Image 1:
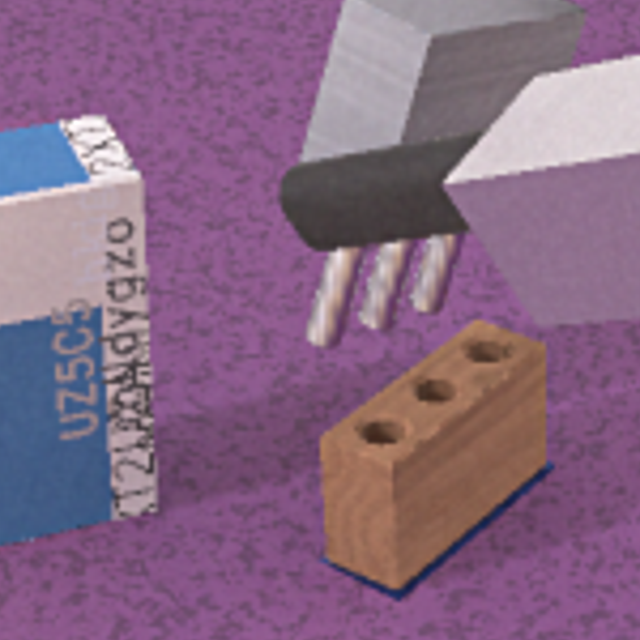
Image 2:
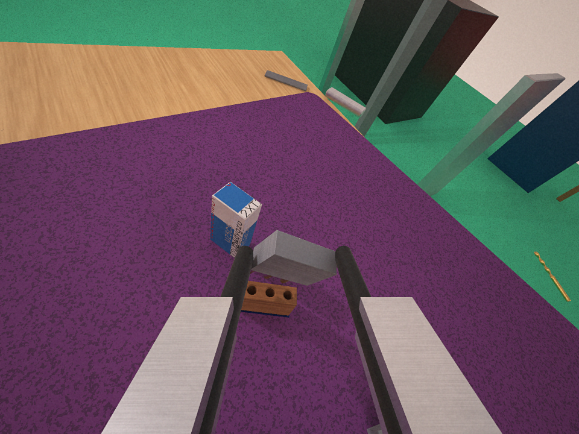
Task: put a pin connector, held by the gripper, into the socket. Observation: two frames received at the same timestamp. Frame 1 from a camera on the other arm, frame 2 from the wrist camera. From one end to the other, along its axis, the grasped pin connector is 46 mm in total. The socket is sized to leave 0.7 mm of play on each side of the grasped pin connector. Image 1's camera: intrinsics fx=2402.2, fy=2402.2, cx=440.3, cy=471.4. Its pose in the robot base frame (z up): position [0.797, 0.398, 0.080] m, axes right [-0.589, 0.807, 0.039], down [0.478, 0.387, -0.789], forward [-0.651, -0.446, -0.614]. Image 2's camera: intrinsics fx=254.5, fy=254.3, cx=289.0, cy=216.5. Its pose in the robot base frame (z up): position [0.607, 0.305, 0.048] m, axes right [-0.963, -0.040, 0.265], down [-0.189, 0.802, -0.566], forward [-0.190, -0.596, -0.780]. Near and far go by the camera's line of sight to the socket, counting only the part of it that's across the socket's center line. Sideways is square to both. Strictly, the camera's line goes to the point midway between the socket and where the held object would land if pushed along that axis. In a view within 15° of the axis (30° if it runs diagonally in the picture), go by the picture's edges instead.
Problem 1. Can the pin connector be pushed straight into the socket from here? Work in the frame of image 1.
Not yet. Tilt the pin connector's rear end 17 degrees to the left and 7 degrees nearer to the camera, pivoting on its tip. Move the pin connector 0.008 m to the right and 0.001 m further from the camera. Then guide it straight in.

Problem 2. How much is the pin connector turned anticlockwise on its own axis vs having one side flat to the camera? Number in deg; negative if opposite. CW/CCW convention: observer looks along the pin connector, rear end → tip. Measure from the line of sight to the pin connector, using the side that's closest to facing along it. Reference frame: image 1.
-30
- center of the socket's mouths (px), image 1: (436, 387)
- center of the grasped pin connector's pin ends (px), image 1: (375, 321)
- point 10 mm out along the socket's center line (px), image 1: (434, 325)
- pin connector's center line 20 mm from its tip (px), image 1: (416, 186)
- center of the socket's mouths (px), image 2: (270, 292)
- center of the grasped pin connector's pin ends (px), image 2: (266, 275)
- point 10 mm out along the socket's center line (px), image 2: (273, 285)
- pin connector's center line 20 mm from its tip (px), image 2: (282, 266)
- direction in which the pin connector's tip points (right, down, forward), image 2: [-0.52, 0.41, 0.75]
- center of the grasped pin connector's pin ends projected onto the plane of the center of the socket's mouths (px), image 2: (263, 282)
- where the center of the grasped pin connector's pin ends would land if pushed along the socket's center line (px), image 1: (378, 392)
